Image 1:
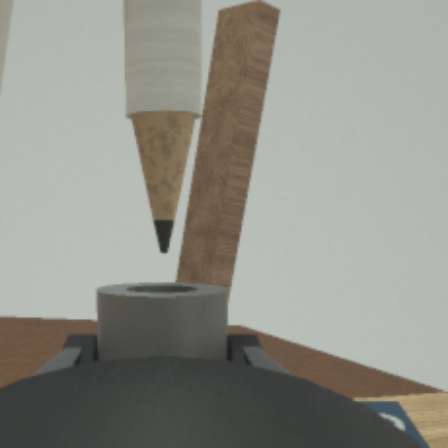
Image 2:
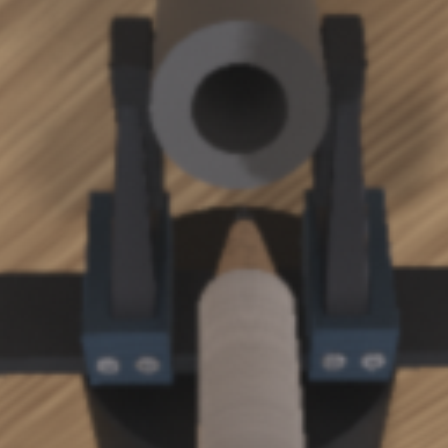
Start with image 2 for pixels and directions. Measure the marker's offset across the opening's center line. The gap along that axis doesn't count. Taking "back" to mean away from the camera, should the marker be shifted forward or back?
forward
